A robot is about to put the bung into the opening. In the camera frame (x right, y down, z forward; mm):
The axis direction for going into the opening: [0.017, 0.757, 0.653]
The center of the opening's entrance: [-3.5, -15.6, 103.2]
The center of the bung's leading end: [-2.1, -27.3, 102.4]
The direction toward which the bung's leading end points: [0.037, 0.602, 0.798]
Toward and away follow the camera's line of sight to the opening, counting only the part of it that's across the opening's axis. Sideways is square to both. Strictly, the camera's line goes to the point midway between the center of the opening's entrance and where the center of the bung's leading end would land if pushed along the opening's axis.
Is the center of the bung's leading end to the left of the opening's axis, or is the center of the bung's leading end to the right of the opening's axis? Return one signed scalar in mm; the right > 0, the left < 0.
1.9

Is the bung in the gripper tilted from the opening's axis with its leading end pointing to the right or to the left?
right

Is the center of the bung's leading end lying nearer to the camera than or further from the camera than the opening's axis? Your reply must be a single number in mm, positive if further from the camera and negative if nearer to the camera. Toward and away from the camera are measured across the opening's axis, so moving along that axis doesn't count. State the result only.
6.9

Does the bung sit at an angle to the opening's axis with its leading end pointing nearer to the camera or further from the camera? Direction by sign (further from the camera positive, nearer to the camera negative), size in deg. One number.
12
